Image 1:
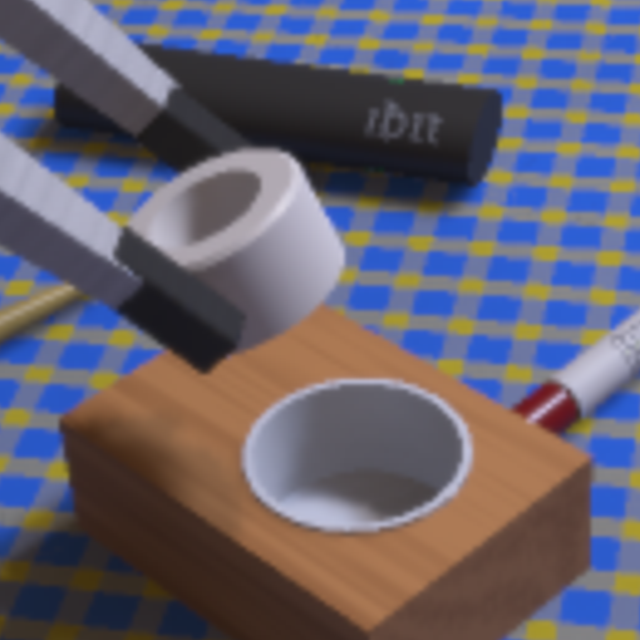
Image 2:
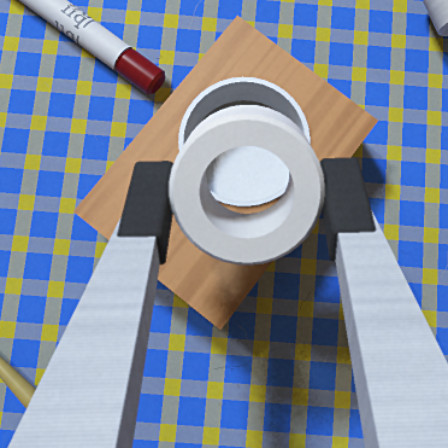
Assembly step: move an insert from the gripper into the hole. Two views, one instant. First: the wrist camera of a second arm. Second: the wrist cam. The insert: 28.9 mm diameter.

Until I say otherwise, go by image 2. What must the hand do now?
Tilt the insert's top 22° toward the top of the picture, pivoting on its leading end. Move the insert 13.5 mm toward the top of the picture. Then guide it straight in.
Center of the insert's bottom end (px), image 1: (253, 292)
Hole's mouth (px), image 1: (357, 450)
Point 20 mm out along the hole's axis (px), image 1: (350, 348)
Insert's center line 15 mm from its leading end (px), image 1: (206, 211)
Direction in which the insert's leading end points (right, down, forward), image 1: [0.42, 0.75, 0.50]
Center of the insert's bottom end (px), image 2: (247, 173)
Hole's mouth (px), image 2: (244, 140)
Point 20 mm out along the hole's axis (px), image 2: (244, 122)
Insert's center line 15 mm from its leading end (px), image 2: (247, 192)
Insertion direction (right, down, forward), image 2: [-0.04, 0.18, 0.98]
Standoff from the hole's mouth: 30.3 mm
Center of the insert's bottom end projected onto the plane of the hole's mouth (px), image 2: (246, 190)
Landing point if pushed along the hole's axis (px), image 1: (269, 449)
